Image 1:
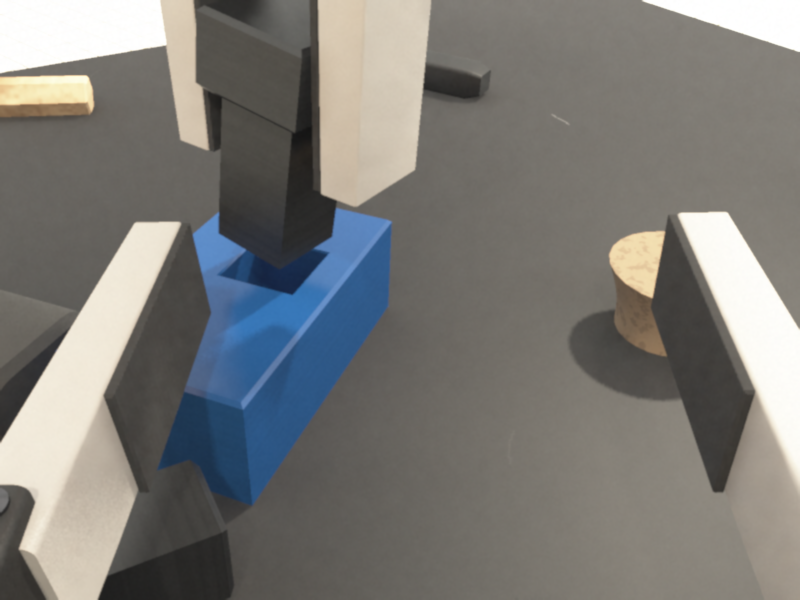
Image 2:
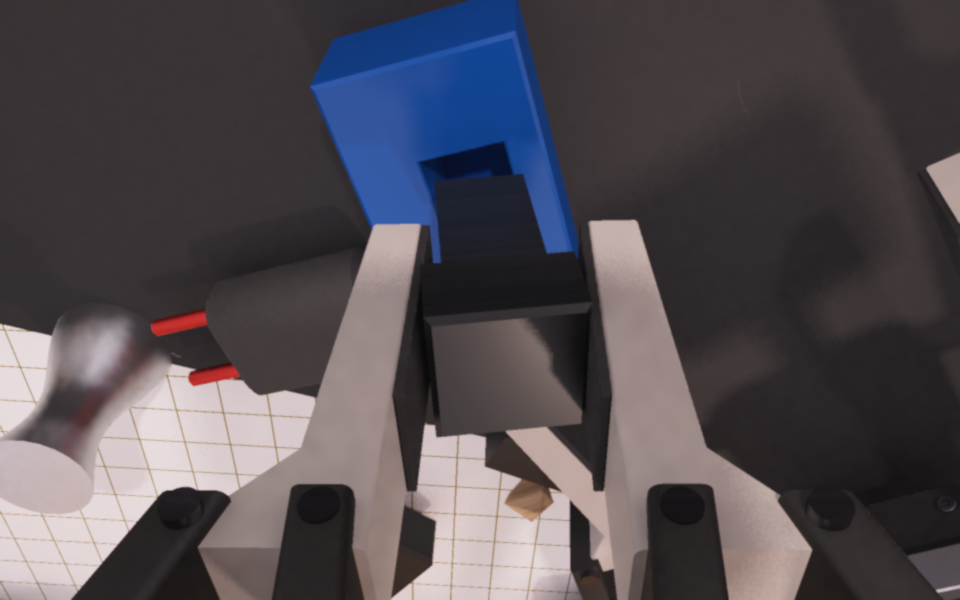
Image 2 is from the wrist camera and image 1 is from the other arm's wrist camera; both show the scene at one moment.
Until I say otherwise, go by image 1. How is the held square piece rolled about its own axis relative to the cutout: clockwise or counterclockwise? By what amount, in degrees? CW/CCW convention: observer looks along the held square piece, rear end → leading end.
Clockwise, 14°
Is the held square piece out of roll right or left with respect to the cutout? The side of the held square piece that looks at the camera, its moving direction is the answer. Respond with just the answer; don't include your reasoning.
Left
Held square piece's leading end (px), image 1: (275, 239)
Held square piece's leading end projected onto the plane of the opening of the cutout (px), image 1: (277, 267)
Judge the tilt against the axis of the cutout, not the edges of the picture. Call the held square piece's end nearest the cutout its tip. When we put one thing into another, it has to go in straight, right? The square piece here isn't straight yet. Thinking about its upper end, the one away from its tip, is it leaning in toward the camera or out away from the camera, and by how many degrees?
In toward the camera, 4 degrees.
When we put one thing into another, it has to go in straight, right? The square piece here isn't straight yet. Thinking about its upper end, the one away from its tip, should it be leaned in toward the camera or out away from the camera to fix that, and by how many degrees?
Out away from the camera, 4 degrees.
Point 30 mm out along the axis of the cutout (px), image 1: (267, 136)
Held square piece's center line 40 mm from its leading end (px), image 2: (503, 341)
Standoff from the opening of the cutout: 7 mm
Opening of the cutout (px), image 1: (274, 263)
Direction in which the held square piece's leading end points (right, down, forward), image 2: [-0.09, -0.59, 0.80]
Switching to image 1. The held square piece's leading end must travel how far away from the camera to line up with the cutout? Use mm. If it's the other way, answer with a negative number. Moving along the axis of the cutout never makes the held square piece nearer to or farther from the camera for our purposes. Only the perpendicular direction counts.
2
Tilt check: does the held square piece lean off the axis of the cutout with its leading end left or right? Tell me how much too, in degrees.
Left, 6°
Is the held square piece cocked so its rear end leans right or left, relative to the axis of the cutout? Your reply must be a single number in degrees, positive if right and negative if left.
6
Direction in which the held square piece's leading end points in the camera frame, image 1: [-0.16, 0.77, 0.61]
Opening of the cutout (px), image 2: (473, 190)
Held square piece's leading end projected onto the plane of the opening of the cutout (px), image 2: (481, 194)
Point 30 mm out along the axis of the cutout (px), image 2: (466, 278)
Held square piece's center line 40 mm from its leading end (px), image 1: (290, 60)
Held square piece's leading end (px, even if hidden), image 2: (479, 213)
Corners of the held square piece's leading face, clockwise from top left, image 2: (440, 183), (516, 176), (517, 241), (445, 247)
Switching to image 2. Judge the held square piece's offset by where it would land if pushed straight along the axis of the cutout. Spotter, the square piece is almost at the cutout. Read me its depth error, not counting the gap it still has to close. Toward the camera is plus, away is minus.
-1 mm
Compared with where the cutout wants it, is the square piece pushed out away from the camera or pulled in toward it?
Pushed out
